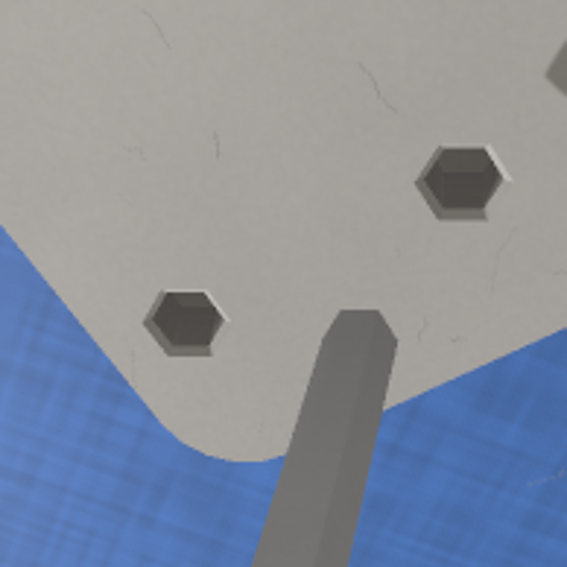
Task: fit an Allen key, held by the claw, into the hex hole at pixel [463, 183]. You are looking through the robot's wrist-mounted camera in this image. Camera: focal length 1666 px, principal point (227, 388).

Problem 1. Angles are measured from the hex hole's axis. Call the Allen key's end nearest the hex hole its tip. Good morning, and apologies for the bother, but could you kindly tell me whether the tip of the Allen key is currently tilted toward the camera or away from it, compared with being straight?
Away
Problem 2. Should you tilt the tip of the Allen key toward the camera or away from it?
toward
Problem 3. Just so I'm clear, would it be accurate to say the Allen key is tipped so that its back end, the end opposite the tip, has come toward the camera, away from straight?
Yes
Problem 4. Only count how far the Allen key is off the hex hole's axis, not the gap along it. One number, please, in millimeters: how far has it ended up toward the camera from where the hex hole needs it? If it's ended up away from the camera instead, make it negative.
-8 mm
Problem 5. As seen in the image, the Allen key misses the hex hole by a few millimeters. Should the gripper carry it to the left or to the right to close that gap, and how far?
To the right, 9 mm
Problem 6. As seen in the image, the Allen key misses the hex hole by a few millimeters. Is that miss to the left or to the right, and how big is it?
To the left, 9 mm
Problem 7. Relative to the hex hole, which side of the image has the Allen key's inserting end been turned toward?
Right
